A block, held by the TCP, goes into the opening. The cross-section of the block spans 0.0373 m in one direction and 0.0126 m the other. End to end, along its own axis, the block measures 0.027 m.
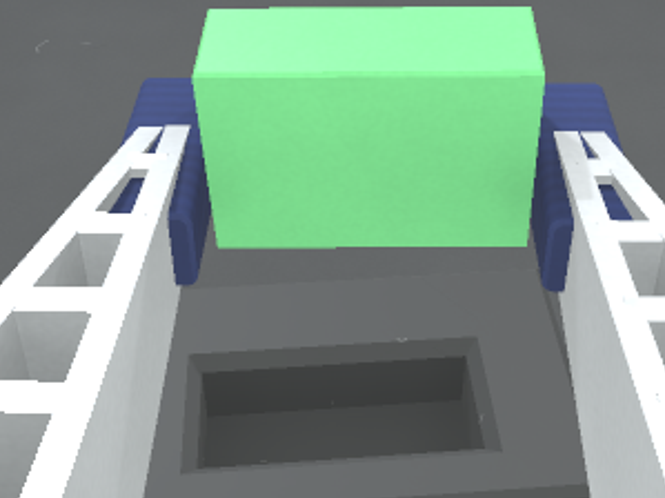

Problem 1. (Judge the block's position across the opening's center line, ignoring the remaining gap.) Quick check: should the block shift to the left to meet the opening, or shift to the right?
It should shift to the left.
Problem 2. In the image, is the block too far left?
No
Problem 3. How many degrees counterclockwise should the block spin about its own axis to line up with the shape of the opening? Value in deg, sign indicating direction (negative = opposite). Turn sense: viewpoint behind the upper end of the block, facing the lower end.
6
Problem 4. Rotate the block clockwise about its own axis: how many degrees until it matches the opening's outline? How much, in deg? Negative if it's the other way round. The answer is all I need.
-6
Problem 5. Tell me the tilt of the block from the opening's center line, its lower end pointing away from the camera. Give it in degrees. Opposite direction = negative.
2
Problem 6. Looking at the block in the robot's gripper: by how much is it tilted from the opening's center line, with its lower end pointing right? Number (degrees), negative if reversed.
2
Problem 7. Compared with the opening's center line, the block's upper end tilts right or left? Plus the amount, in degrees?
2 degrees left
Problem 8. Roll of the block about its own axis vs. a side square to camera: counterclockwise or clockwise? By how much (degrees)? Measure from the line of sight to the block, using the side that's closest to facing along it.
1 degree clockwise
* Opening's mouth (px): (338, 401)
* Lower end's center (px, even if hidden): (371, 211)
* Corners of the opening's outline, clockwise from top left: (200, 364), (466, 347), (486, 440), (195, 460)
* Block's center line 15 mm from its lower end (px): (370, 121)
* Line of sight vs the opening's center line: 36 degrees
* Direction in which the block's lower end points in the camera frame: [0.03, 0.81, 0.59]
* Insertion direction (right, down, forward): [0.00, 0.83, 0.56]
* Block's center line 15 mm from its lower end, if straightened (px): (373, 118)
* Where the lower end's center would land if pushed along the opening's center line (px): (368, 400)
